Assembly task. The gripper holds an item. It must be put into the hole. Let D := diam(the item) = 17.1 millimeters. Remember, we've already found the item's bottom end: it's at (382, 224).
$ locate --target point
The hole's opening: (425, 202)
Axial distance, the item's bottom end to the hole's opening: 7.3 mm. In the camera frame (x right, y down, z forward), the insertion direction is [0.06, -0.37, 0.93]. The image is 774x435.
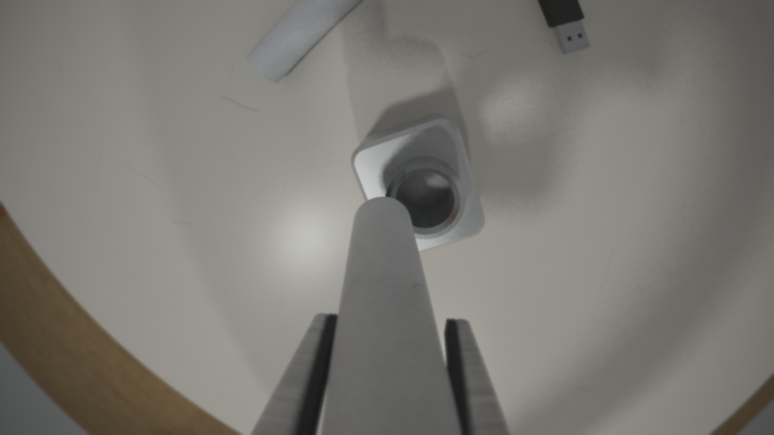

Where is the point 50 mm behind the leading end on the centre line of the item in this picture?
(386, 339)
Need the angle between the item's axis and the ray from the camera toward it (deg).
22°
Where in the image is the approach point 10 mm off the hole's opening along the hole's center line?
(426, 214)
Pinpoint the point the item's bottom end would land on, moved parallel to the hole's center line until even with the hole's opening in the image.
(384, 215)
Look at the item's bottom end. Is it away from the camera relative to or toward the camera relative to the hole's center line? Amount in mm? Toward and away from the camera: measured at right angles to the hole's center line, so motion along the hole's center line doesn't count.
Away, 4.9 mm
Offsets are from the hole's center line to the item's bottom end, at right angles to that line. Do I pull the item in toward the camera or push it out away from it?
Pull it in toward the camera, 4.9 mm.
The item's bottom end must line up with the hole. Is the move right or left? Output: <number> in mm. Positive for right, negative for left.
12.7
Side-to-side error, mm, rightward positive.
-12.7 mm
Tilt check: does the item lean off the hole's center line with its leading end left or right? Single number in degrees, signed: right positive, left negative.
-5
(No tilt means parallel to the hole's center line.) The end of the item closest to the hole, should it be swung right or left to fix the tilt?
It should be swung right.
